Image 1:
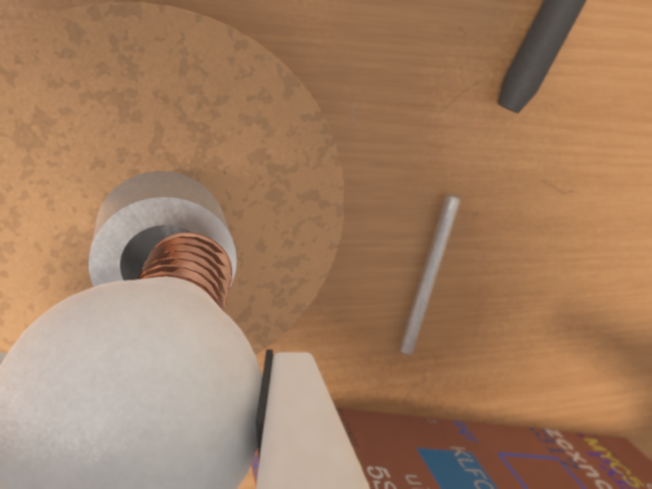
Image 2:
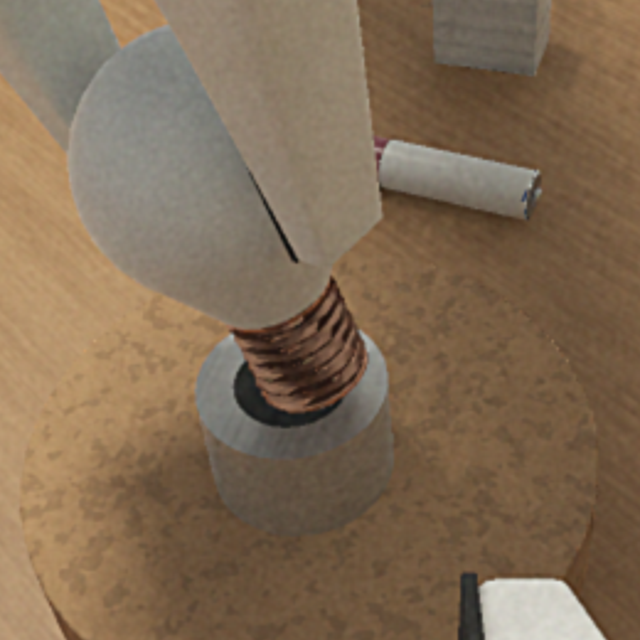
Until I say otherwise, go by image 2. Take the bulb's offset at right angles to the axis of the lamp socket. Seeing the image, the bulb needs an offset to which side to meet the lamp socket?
The left

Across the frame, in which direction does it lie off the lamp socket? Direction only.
right

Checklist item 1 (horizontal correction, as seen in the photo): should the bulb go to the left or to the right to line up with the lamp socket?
Left

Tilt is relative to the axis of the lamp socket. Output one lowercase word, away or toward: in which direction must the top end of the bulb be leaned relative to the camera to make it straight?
toward

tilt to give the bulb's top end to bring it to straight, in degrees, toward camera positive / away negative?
+9.4°

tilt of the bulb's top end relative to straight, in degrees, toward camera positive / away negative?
-9.4°

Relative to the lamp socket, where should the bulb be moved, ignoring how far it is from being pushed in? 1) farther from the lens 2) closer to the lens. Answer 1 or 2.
1

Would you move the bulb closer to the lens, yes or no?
No

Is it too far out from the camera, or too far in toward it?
Too far in toward the camera, 3 mm.

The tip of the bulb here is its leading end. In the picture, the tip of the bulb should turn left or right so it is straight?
left
